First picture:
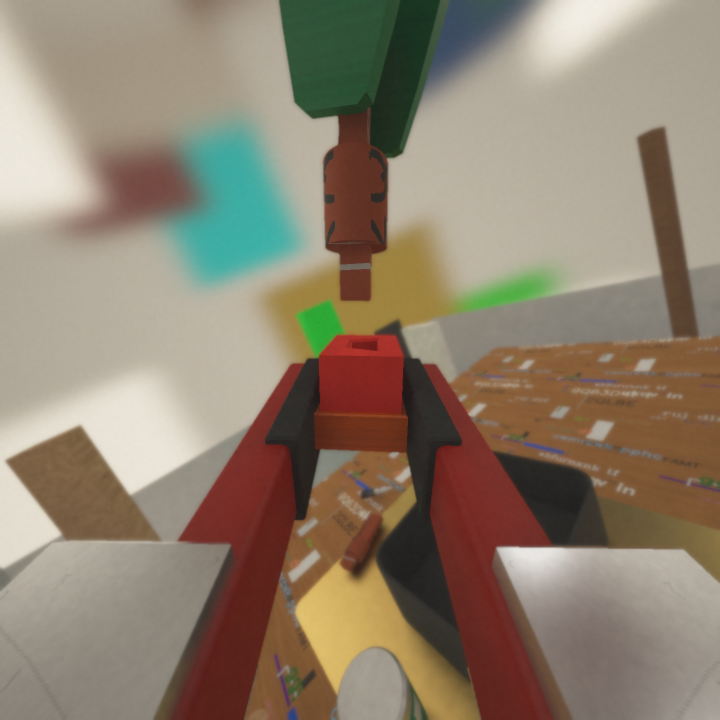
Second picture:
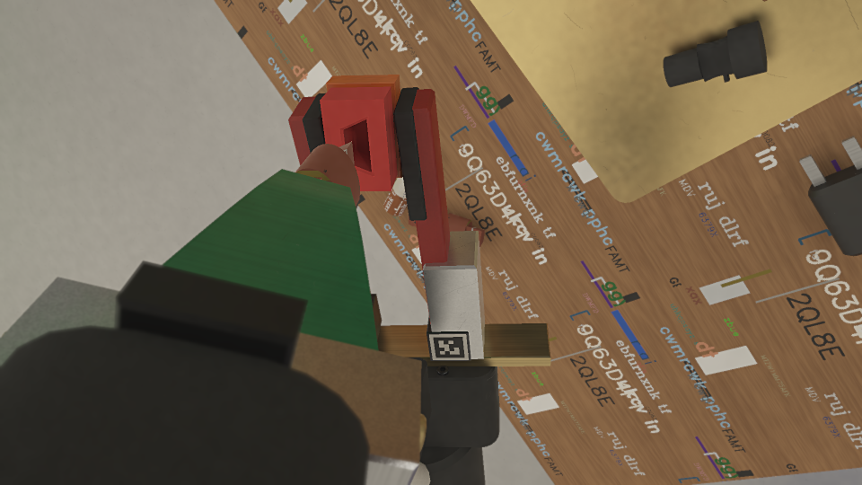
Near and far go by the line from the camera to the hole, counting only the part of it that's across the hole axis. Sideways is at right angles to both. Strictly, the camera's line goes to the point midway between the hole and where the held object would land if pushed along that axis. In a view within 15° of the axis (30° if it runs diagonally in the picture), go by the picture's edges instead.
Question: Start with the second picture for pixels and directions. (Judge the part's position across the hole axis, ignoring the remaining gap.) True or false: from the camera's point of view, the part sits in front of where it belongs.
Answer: False
